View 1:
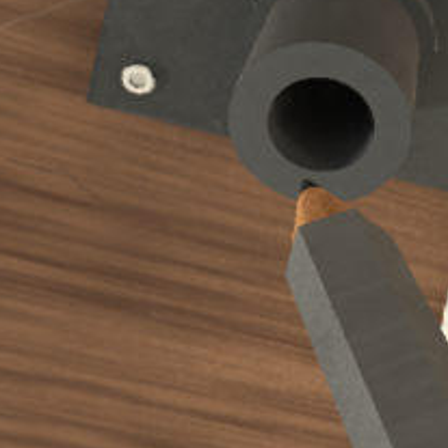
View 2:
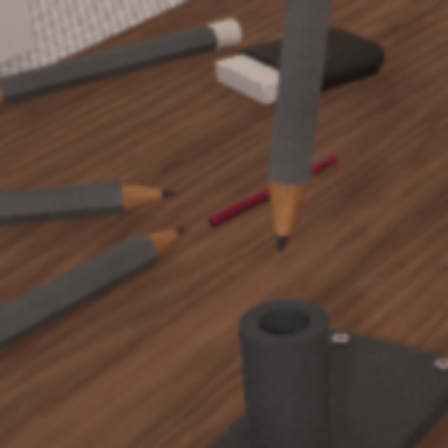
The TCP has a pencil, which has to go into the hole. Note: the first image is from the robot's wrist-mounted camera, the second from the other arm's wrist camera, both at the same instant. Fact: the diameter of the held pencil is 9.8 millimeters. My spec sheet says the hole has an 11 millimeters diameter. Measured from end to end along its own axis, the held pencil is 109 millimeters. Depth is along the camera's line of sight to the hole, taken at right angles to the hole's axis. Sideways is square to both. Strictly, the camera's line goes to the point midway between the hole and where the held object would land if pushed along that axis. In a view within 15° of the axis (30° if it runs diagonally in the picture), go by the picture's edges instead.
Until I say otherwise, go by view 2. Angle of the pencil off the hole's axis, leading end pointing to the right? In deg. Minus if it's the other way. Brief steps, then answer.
Leading end at [280, 251]
50 mm back along its center line: [308, 6]
If it were straight, that would be at [264, 17]
The difference has a component of 45.1 px to the right
At about 5.27 px/mm, that's 45.1 / 5.27 = 8.6 mm
Its tail end leans asin(8.6 / 50) = 10° that way, so its leading end points to the left
Answer: -10

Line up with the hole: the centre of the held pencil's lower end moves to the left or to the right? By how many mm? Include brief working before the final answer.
Leading end at [280, 251], hole at [283, 321]
Gap along the axis ≈ 16.5 mm
Pushed straight in, it lands at [285, 321]
Its miss has a component of 1.4 px to the right
Scale that way ≈ 4.88 px/mm
Offset = 1.4 / 4.88 = 0.3 mm
Answer: 0.3 mm left

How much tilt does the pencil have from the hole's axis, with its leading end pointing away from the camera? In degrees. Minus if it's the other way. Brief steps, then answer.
If it were straight, the pencil would be seen about 62° from end-on
It's seen about 76° from end-on
Its tail end leans 76 - 62 = 14° further from the camera, so its leading end points nearer to the camera
Answer: -14

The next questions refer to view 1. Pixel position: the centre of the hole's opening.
[321, 125]

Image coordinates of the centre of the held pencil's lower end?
[306, 183]

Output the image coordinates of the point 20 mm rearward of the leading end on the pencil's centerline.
[352, 283]

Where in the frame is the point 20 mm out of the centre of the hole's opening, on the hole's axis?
[303, 193]

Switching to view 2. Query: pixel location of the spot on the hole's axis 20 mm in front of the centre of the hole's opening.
[278, 236]

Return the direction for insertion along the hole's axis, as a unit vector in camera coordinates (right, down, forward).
[-0.02, 0.88, 0.47]

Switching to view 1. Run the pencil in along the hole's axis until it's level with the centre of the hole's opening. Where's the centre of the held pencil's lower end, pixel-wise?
[321, 127]

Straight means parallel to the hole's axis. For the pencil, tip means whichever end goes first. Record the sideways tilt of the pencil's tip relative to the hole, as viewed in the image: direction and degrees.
Left, 17°

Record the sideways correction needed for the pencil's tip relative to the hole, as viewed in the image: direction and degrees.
Right, 17°

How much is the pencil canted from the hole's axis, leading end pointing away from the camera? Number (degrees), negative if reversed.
-1
